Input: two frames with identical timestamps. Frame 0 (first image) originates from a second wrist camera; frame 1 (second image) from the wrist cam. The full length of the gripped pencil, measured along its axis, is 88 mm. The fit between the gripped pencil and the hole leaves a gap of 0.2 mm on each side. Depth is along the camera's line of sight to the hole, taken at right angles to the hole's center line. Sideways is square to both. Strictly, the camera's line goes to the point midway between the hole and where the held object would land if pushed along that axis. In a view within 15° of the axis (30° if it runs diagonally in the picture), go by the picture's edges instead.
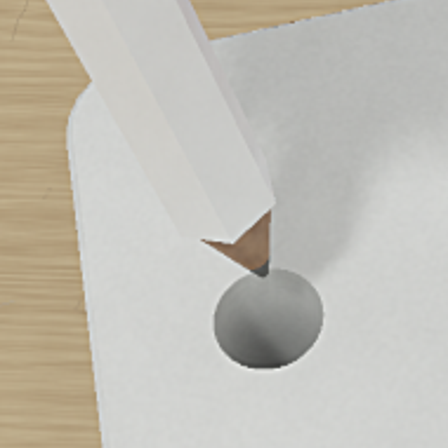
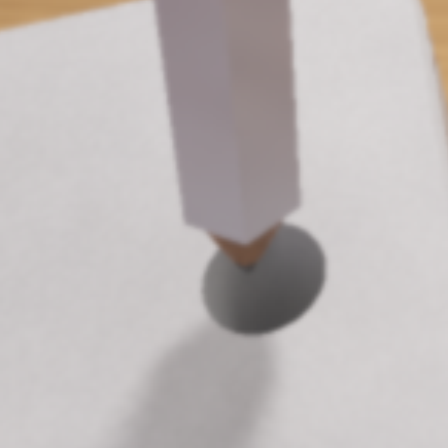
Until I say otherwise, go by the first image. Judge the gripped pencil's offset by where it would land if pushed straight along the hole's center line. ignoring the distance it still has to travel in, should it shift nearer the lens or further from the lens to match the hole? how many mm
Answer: nearer the lens, 1.9 mm
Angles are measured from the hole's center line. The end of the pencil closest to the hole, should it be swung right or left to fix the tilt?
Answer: It should be swung left.
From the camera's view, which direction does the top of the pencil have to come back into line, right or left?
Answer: Right
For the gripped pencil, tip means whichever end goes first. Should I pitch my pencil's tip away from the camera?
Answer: Yes.
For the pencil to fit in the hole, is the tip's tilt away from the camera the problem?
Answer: No
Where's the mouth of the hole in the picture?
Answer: (268, 318)
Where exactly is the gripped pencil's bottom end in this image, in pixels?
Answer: (263, 273)
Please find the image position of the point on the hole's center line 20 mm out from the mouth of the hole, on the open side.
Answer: (245, 207)
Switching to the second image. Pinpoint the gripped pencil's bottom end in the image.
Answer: (248, 267)
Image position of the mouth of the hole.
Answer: (264, 277)
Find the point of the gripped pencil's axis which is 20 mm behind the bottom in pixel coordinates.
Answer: (236, 142)
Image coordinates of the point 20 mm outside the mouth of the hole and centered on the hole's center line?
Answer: (211, 152)
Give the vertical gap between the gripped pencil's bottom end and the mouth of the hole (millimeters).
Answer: 5.2
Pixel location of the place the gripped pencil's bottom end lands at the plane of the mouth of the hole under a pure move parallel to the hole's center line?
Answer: (261, 297)
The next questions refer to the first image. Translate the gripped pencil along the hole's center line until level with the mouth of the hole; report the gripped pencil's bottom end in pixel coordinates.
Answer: (269, 300)
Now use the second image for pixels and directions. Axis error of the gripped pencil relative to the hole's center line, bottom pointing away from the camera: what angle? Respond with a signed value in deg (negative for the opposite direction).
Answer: +6
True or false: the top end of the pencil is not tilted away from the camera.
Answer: True
